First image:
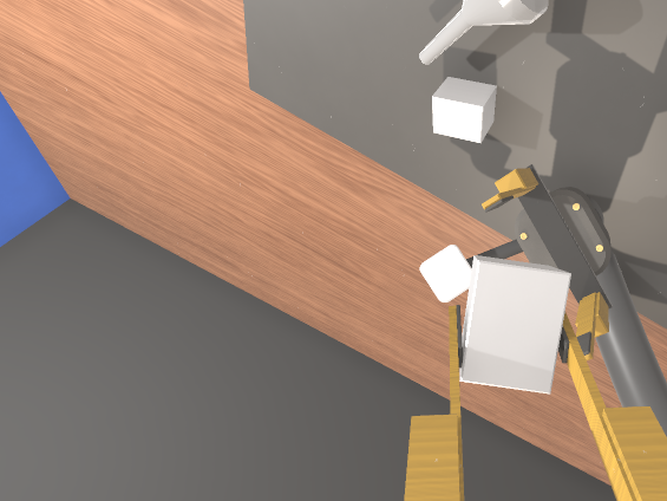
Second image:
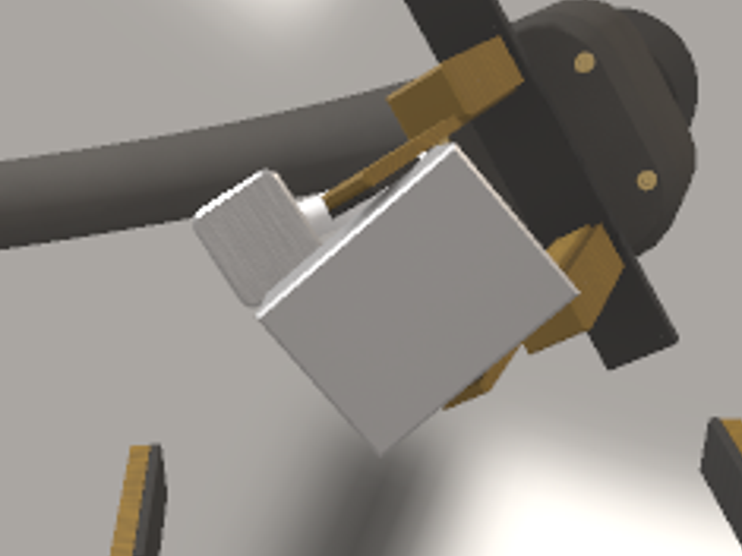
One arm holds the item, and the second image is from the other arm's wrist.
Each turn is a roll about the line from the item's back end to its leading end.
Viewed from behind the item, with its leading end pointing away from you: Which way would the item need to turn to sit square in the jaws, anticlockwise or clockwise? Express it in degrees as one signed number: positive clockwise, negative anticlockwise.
-11

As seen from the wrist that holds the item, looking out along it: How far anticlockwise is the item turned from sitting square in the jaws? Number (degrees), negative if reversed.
-11

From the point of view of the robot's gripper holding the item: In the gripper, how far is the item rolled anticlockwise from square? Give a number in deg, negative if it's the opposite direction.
-11

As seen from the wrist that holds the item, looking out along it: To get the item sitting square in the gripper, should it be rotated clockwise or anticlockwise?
anticlockwise
